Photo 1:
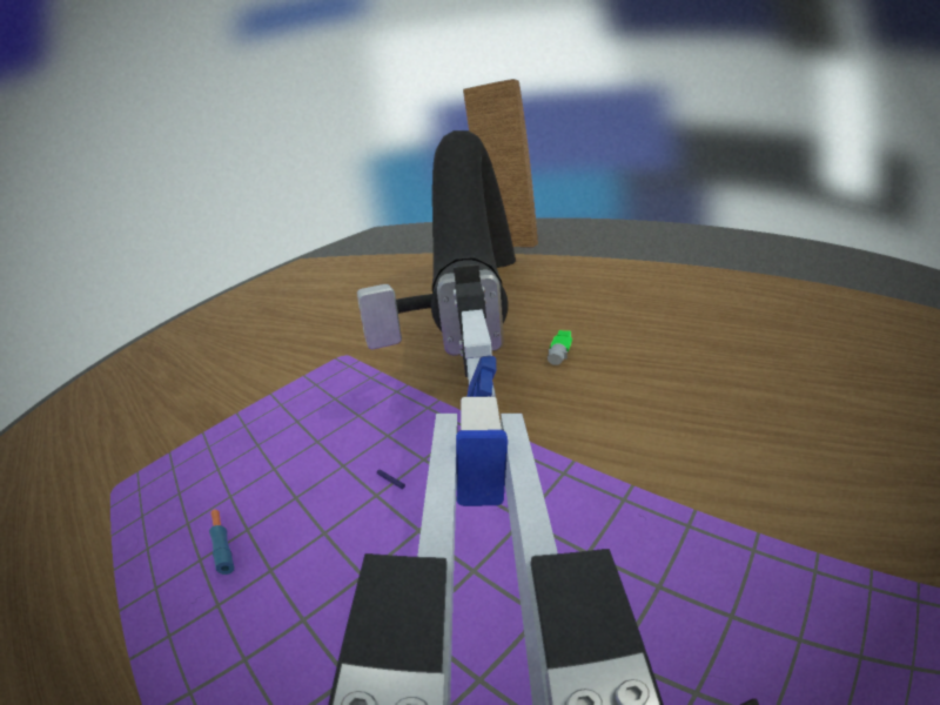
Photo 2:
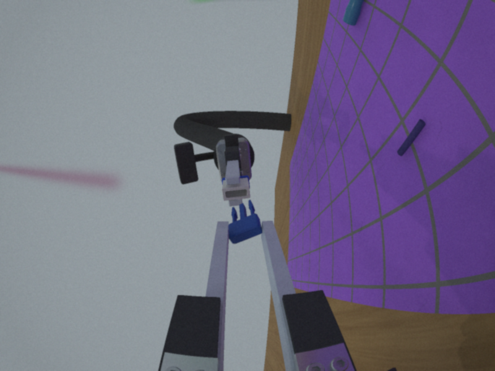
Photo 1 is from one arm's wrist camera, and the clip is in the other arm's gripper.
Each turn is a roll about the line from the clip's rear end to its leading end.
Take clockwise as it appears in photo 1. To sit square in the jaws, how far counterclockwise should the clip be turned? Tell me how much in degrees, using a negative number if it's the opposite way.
25
